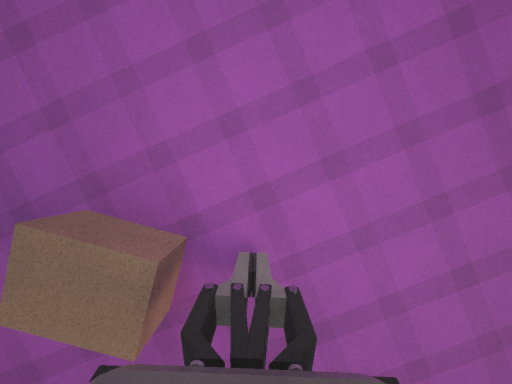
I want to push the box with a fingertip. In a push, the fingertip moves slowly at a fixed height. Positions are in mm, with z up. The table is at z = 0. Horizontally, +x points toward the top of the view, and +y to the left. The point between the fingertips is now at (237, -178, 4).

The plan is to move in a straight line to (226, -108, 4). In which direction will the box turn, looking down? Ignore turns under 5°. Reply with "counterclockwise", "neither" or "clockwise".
clockwise
